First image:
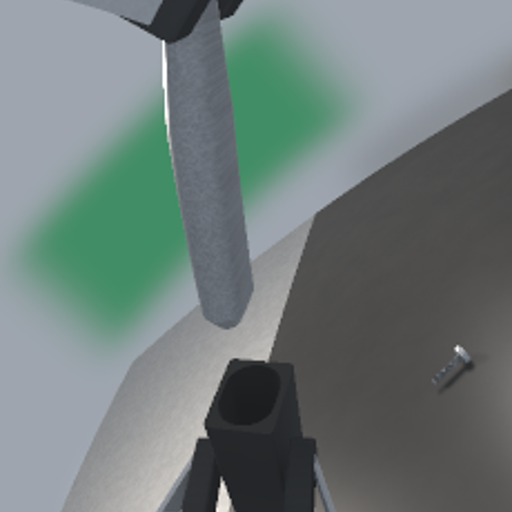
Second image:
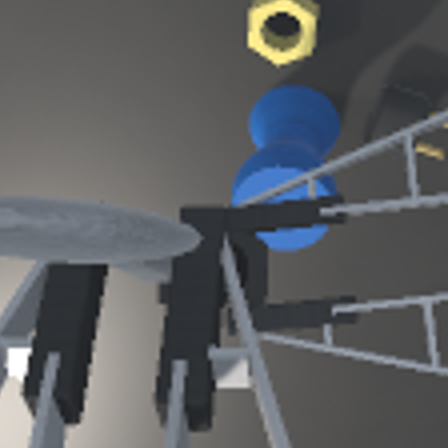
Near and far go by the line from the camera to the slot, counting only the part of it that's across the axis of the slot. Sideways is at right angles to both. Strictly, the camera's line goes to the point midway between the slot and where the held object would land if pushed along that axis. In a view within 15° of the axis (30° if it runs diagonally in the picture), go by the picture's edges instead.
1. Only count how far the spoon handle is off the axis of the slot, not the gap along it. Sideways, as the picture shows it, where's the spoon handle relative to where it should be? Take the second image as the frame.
Too far right
